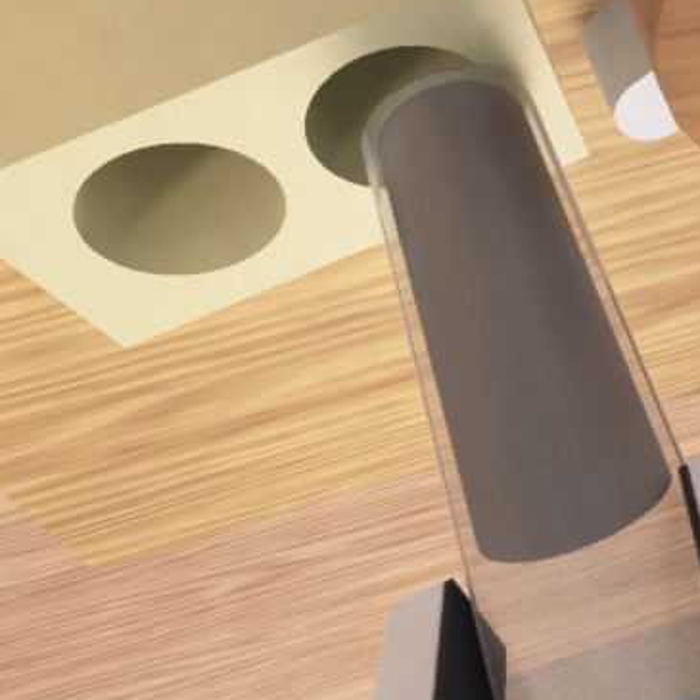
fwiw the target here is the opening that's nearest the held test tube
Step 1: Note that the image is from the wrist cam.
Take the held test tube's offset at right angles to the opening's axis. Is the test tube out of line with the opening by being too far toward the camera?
No
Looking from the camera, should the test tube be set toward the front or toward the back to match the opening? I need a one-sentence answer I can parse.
It should be set toward the front.
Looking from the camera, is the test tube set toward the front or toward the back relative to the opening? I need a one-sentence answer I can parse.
It is set toward the back.
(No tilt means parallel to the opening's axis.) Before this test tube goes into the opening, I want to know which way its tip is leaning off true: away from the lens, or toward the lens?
Toward the lens
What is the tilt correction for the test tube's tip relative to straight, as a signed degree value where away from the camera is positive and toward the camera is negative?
+2°
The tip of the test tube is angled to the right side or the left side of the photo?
It is angled to the left side.
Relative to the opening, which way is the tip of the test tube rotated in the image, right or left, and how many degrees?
Left, 2 degrees
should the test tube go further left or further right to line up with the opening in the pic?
further left
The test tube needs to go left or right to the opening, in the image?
Left
